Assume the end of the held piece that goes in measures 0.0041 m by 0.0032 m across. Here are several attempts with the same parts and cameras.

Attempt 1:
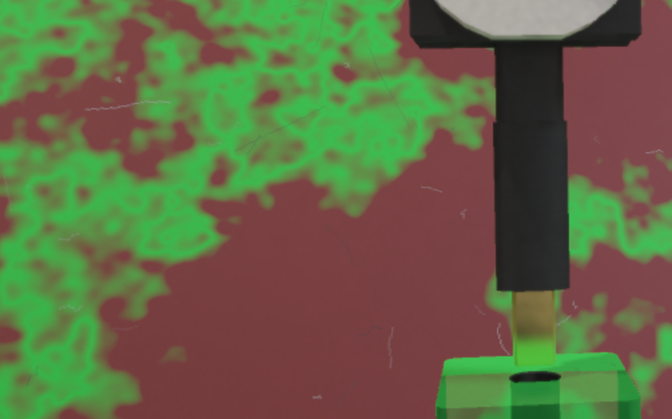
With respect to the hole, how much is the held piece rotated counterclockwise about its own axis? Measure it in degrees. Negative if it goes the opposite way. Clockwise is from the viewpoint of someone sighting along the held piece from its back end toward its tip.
0
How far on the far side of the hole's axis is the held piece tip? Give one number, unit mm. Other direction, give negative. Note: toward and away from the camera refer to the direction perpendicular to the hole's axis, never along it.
0.0
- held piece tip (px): (534, 363)
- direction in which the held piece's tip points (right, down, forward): [0.02, 1.00, 0.03]
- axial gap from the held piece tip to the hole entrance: 1.4 mm

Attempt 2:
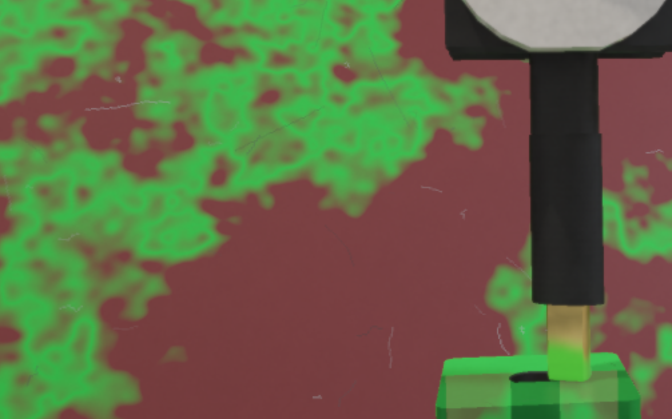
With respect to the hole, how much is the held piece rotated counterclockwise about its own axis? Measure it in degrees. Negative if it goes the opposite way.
-20
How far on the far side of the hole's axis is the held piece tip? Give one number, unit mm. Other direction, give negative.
-0.9
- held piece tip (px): (569, 377)
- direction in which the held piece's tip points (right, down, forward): [0.02, 1.00, 0.03]
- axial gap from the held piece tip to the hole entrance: 0.2 mm

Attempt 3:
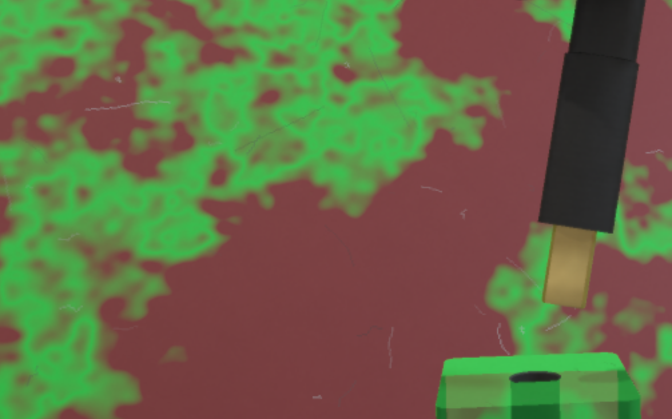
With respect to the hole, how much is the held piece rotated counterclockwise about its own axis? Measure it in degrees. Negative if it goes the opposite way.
-8
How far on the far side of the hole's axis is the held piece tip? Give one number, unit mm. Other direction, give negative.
-3.1
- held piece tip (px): (563, 304)
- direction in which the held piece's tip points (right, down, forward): [-0.16, 0.99, -0.05]
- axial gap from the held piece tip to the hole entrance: 7.5 mm

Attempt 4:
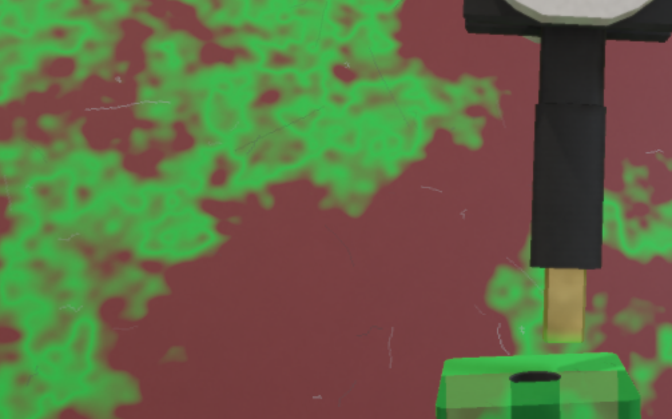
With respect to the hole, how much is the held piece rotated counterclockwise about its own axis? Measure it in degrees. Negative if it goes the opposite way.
0
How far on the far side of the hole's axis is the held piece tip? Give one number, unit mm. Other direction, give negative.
1.8
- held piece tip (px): (563, 341)
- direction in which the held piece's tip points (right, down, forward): [-0.03, 1.00, -0.04]
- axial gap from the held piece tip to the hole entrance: 3.0 mm

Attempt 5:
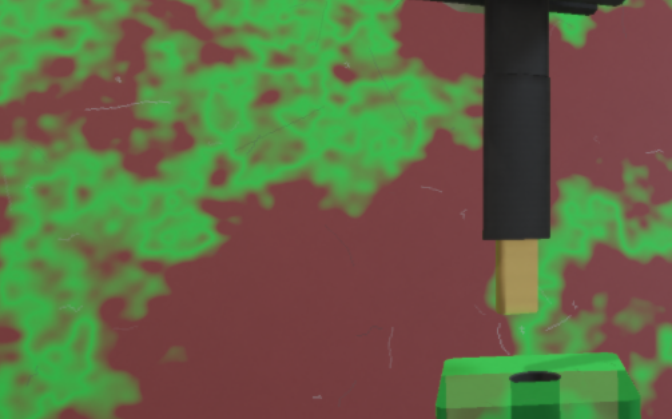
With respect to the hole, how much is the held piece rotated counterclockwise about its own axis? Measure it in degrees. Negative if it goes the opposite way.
22
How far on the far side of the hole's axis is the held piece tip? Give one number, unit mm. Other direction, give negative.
2.0
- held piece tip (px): (516, 312)
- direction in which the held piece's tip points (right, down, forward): [0.00, 1.00, -0.02]
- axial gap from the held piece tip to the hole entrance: 5.9 mm

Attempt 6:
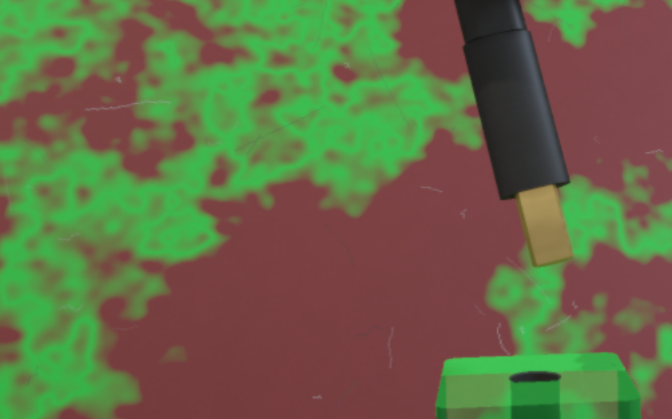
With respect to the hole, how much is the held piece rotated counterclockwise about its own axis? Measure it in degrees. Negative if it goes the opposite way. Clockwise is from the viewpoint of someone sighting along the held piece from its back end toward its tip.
0
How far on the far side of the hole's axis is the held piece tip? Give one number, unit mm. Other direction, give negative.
0.0
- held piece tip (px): (553, 262)
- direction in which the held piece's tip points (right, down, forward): [0.25, 0.95, -0.20]
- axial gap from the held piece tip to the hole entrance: 11.0 mm

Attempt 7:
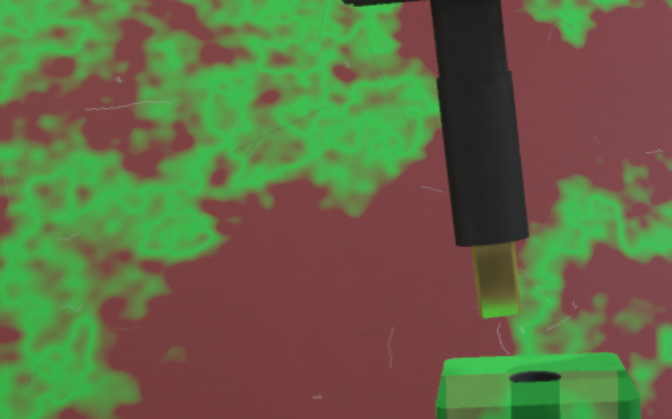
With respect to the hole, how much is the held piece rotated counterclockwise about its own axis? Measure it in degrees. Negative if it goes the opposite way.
0
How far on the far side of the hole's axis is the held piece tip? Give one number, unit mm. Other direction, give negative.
1.3
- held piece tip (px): (500, 312)
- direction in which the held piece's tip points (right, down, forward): [0.10, 0.98, 0.15]
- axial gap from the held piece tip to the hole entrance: 6.1 mm

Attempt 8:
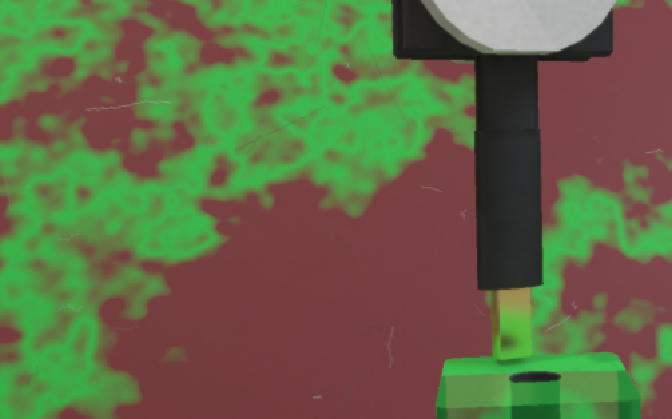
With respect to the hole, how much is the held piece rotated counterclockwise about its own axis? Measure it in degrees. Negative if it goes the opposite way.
19
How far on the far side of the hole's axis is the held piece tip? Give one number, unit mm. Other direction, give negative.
6.3
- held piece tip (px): (512, 355)
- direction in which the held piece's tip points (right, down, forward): [0.02, 1.00, 0.03]
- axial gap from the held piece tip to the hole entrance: 0.6 mm
